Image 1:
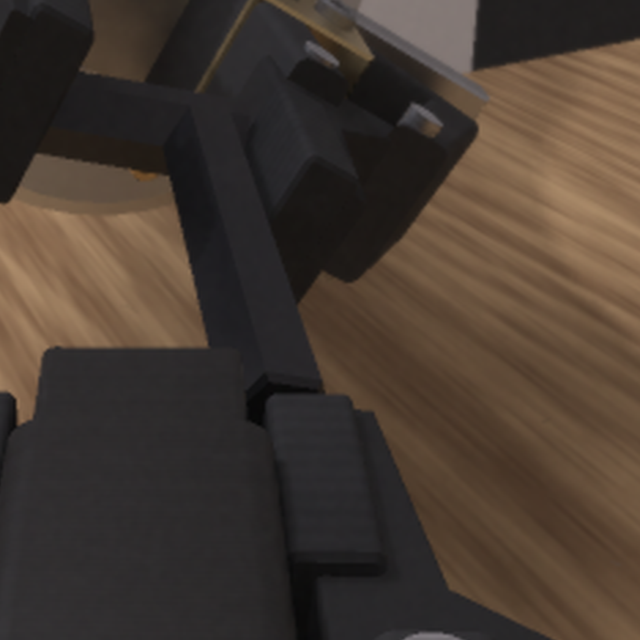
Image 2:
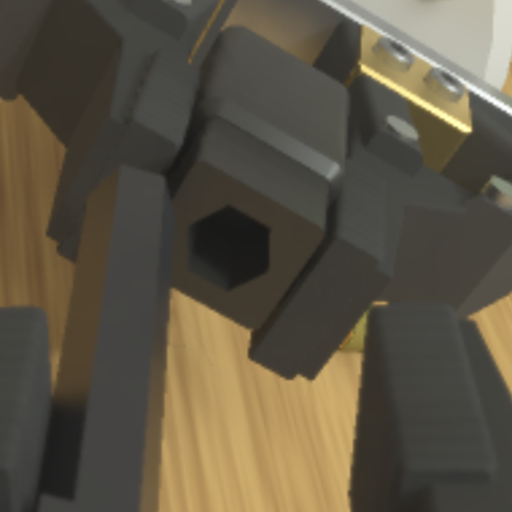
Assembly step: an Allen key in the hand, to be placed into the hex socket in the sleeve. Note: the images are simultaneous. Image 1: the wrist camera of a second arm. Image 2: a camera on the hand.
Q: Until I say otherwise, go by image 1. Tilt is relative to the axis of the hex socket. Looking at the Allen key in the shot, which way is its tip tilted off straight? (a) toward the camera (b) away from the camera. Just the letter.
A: b
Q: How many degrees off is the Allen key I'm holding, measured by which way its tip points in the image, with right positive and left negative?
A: 5°
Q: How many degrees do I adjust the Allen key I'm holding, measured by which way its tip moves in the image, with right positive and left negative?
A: -5°
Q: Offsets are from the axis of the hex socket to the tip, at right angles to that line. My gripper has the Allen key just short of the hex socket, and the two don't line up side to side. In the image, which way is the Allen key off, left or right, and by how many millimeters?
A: Right, 10.8 mm
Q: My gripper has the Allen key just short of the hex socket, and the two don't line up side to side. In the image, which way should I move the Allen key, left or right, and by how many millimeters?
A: Left, 10.8 mm
